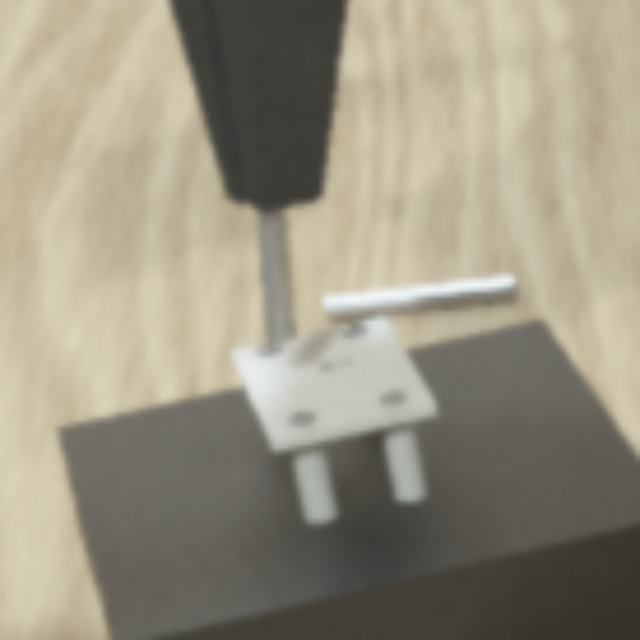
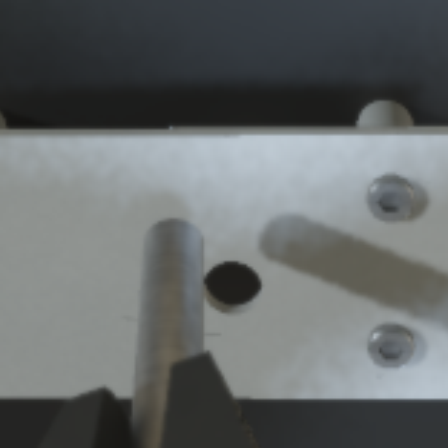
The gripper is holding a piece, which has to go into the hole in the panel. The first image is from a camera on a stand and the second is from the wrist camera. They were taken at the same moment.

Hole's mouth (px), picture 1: (336, 364)
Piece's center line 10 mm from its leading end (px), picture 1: (276, 274)
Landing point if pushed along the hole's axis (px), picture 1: (289, 383)
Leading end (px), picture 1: (280, 338)
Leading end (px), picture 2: (173, 244)
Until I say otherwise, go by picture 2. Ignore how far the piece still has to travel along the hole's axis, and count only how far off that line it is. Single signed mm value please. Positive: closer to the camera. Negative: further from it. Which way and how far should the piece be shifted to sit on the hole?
-7
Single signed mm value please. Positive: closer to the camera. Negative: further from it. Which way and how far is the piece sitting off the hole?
7
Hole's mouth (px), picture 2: (232, 288)
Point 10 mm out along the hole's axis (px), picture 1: (323, 303)
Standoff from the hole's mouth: 7 mm
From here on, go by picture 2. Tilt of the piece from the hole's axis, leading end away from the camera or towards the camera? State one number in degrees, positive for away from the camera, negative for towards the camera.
-7.1
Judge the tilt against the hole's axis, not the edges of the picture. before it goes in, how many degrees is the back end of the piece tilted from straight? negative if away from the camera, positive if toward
-7.1°
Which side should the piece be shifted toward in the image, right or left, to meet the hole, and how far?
Right, 5 mm
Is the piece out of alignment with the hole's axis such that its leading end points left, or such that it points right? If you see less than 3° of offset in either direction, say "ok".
Left
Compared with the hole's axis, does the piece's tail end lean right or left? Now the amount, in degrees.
5.0° right
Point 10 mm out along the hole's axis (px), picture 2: (225, 349)
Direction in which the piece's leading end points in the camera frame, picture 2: [-0.01, -0.43, 0.90]
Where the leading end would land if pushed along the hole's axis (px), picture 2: (181, 204)
